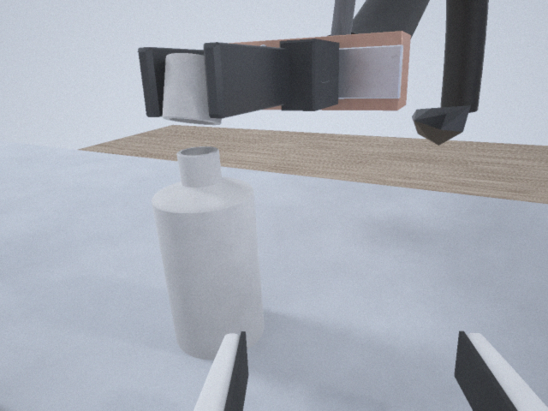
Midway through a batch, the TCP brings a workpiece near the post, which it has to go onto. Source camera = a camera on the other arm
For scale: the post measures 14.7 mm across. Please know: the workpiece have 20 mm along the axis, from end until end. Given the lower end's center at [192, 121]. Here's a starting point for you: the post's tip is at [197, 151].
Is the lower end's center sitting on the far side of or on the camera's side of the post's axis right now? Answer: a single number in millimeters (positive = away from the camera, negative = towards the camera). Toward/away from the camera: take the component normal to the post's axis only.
1

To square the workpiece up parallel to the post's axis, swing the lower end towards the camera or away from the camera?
Away

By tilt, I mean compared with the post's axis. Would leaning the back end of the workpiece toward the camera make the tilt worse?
No

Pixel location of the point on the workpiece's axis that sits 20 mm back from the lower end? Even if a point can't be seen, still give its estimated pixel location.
[196, 62]

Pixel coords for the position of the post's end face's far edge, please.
[197, 146]

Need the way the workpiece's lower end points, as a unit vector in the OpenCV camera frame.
[-0.09, 0.99, 0.10]

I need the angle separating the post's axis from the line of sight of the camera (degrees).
77.2°

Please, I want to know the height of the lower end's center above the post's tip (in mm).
10 mm

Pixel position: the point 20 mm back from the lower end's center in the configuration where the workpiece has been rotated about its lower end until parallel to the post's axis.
[184, 60]

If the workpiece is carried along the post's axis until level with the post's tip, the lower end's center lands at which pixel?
[195, 150]
